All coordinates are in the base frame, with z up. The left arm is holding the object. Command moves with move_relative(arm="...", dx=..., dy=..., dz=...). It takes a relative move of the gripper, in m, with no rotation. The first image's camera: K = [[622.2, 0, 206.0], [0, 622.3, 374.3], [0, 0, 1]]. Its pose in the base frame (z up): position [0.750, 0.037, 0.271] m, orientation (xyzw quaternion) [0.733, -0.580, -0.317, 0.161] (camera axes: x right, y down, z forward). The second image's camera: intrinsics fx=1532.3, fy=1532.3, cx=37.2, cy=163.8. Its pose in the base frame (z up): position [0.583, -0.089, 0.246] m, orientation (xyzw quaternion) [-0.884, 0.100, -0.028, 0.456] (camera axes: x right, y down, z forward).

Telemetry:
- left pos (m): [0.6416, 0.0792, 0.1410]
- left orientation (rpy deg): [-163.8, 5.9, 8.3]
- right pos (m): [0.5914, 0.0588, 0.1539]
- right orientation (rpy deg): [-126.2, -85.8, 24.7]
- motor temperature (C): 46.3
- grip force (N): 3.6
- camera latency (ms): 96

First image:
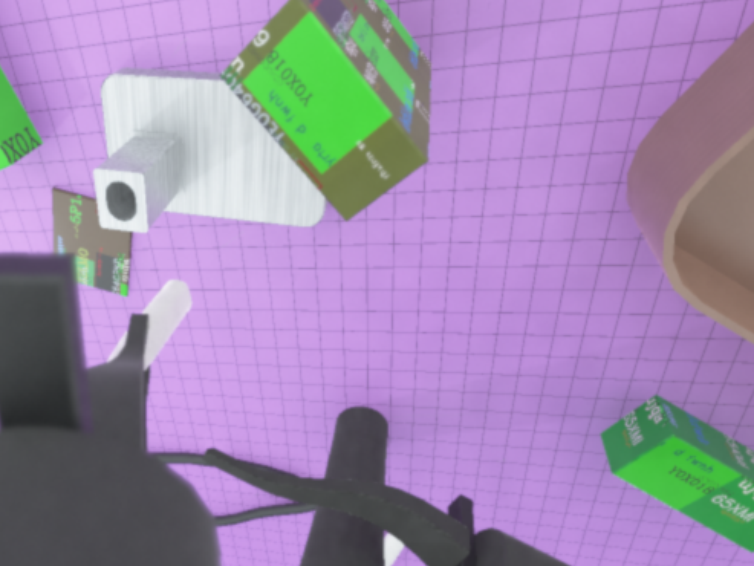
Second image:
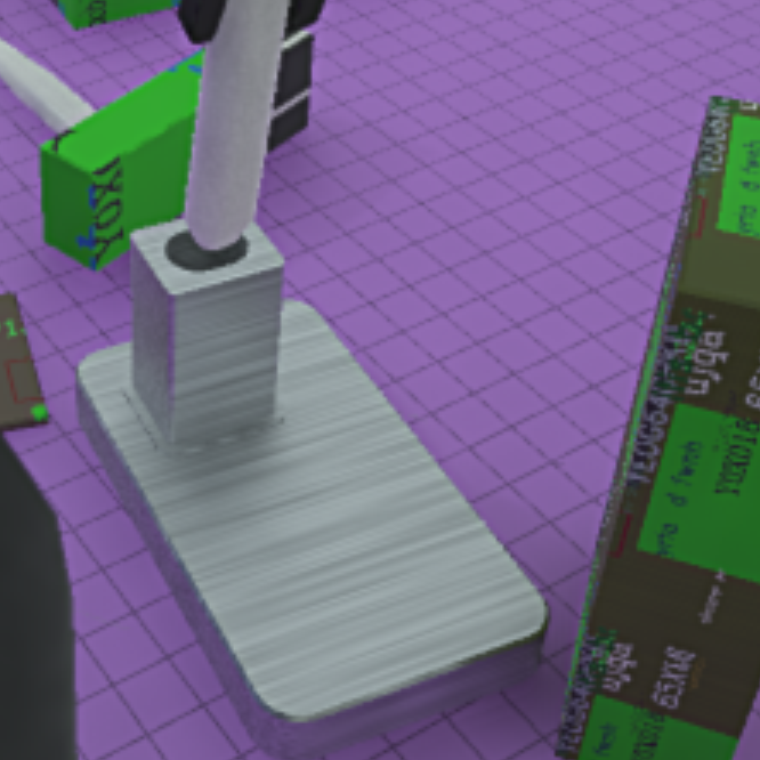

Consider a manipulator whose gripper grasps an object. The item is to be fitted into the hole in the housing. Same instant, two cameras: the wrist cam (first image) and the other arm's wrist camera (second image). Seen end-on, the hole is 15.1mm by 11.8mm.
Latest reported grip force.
3.6 N

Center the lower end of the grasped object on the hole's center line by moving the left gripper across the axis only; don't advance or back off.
move_relative(arm="left", dx=0.0094, dy=0.0337, dz=0.0000)
